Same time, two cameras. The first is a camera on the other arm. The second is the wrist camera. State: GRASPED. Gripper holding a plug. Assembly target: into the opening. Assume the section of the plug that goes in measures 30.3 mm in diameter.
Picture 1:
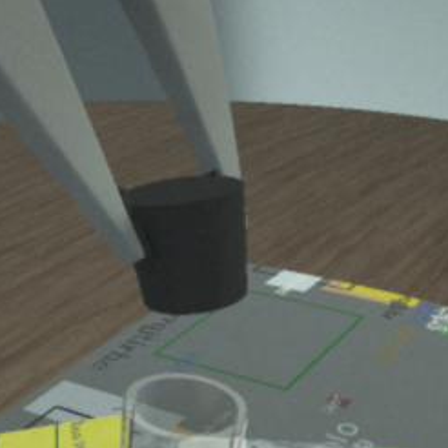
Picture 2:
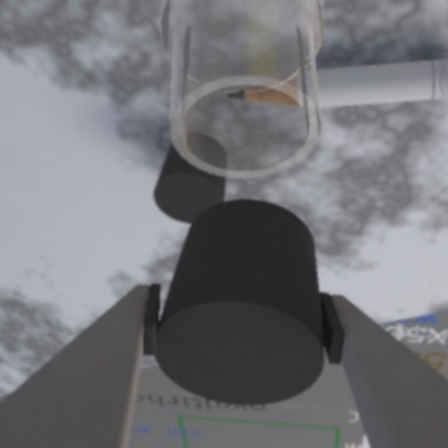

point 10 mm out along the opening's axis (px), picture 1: [189, 374]
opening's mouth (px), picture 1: [185, 404]
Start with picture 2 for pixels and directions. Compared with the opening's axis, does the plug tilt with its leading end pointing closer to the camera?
no
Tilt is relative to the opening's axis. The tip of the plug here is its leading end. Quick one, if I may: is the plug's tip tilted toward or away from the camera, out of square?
Away
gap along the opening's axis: 34.1 mm
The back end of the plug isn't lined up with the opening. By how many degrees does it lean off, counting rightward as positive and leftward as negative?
-5.7°
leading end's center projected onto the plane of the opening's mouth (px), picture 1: [182, 402]
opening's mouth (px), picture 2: [245, 131]
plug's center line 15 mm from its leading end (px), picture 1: [187, 241]
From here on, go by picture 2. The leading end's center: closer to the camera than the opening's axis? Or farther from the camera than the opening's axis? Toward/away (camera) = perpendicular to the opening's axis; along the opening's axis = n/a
closer
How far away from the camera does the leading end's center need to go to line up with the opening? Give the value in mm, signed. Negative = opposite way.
+1.5
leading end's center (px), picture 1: [195, 294]
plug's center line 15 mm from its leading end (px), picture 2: [244, 300]
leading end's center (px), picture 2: [250, 247]
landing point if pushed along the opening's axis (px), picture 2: [246, 127]
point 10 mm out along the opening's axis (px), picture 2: [246, 163]
